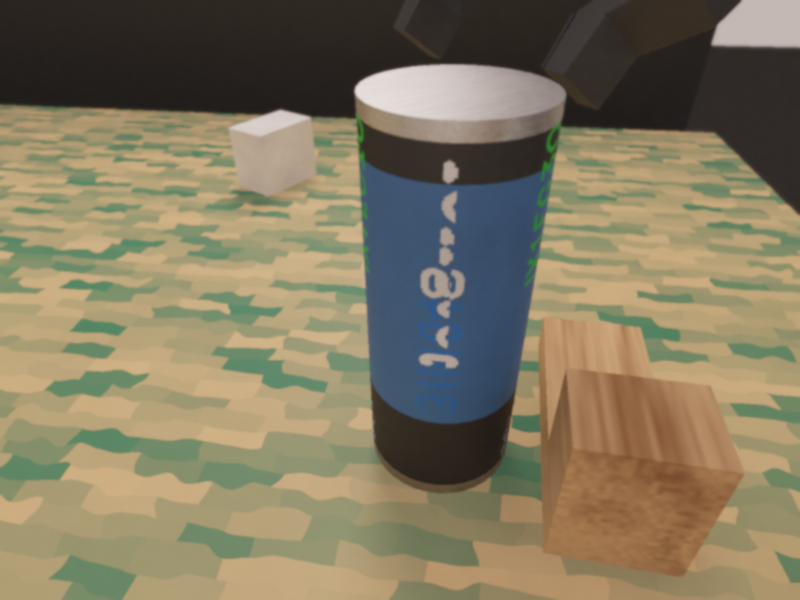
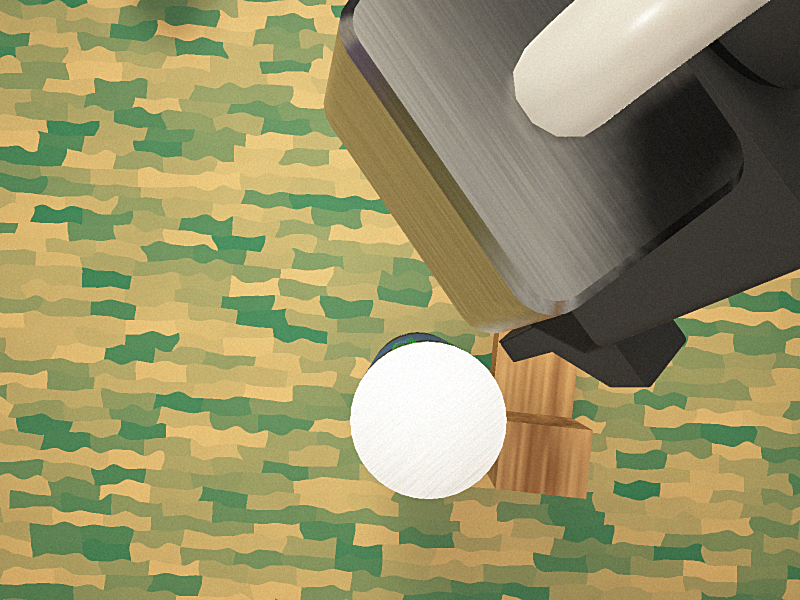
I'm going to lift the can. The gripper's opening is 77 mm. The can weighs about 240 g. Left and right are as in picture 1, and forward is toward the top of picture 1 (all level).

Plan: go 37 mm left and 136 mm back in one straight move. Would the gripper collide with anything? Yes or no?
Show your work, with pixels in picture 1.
Path of the gripper's tip: [481, 62] to [348, 265]
Height above the table: 127 mm to 127 mm
After 13 mm, a finger hits the can at [541, 78].
Answer: Yes
